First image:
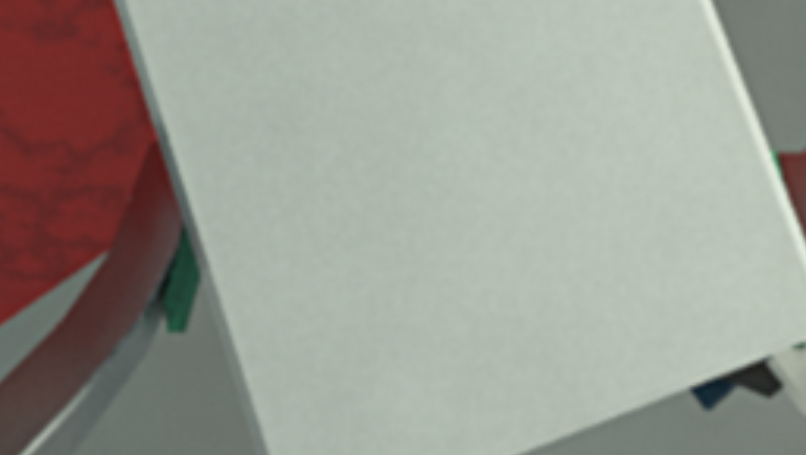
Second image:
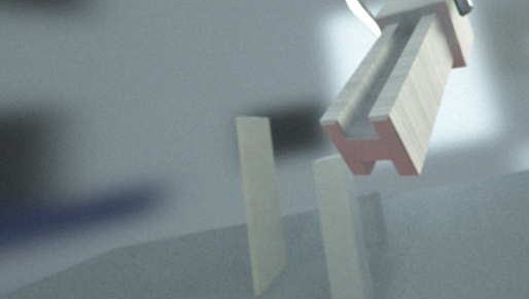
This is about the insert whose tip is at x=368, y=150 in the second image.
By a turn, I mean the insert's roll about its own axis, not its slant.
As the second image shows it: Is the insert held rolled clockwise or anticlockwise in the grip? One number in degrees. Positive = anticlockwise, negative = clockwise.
-22
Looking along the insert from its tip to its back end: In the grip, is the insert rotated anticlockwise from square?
no
